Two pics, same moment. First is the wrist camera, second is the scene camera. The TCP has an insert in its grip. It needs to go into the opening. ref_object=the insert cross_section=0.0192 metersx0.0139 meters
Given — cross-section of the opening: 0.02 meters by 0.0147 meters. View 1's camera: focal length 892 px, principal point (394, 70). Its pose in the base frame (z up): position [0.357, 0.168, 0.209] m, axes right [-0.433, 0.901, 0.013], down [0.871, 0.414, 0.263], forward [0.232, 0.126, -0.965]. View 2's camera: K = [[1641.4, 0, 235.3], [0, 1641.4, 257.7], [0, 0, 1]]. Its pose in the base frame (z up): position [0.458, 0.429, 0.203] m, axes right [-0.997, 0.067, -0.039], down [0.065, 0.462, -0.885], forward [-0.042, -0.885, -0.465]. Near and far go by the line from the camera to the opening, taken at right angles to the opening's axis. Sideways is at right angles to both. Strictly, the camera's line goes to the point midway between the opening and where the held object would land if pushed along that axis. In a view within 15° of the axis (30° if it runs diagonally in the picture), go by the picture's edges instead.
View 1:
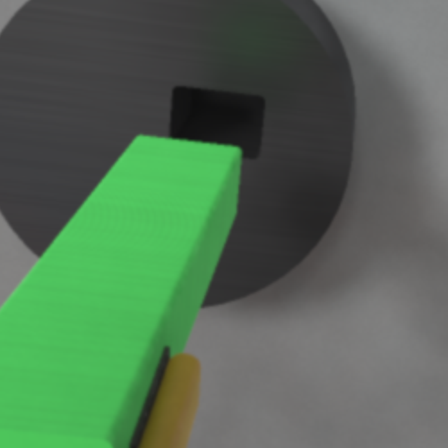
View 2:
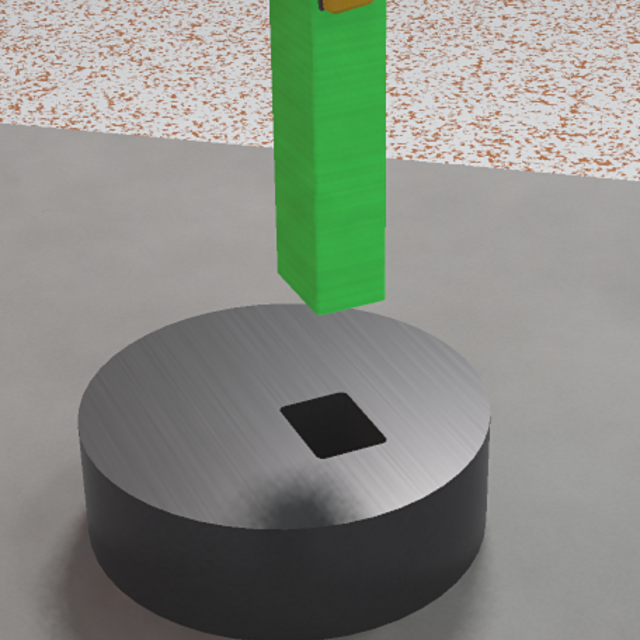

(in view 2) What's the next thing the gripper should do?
It's lined up and straight, so push it straight in.
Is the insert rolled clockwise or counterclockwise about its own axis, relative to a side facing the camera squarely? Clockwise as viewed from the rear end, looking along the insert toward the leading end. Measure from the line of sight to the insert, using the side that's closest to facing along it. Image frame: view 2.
Counterclockwise
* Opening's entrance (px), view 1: (216, 123)
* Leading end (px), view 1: (186, 177)
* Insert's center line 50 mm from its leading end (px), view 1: (103, 324)
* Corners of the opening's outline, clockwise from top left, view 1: (172, 84), (266, 96), (259, 160), (167, 149)
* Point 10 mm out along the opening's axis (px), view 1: (207, 138)
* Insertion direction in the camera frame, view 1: [-0.01, -0.26, 0.96]
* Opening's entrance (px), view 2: (332, 424)
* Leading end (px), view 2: (330, 285)
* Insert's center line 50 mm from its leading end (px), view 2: (326, 29)
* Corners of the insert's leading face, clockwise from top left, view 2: (275, 271), (342, 255), (387, 299), (317, 316)
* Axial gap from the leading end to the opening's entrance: 3.1 cm
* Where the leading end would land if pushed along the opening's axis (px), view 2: (332, 424)
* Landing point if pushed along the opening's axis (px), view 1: (216, 122)
